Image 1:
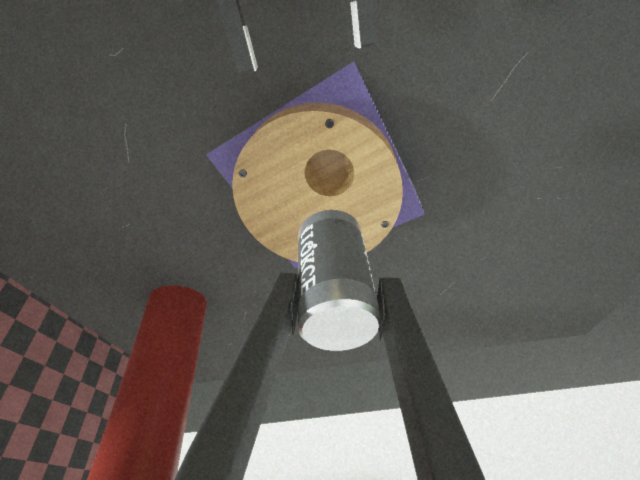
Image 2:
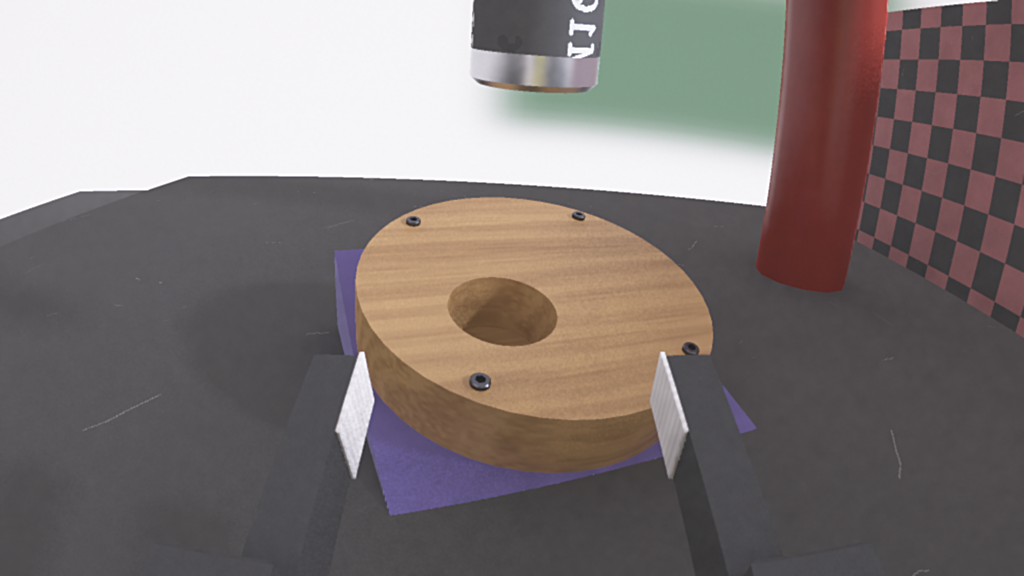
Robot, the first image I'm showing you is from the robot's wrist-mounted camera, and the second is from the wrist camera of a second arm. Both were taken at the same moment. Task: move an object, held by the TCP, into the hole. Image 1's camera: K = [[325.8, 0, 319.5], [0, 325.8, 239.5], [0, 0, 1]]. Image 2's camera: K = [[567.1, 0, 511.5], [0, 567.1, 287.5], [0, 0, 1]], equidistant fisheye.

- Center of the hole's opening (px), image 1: [329, 173]
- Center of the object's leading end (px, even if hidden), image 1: [329, 233]
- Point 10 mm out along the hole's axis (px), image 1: [328, 179]
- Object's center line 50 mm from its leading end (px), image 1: [336, 297]
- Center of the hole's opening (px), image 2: [502, 309]
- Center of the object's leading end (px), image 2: [533, 83]
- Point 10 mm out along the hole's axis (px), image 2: [507, 287]
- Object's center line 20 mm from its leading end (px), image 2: [537, 19]
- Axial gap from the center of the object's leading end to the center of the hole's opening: 83 mm
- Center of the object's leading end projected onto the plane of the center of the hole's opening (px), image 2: [493, 301]
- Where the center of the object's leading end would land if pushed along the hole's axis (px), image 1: [334, 177]

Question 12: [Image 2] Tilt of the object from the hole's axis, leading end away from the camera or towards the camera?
Towards

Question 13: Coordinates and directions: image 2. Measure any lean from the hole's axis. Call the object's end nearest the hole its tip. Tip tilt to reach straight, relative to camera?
6° away from the camera.

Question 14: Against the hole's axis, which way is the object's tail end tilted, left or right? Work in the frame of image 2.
Left

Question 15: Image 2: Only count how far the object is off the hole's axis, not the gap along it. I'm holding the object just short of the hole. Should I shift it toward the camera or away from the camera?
I should shift it toward the camera.

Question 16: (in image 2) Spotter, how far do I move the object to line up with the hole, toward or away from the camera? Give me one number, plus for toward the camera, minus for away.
+4 mm

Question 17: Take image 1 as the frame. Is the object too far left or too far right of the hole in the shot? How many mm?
Right, 5 mm

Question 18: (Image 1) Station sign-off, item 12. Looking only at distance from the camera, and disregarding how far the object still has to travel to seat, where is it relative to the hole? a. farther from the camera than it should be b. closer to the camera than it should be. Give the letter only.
a
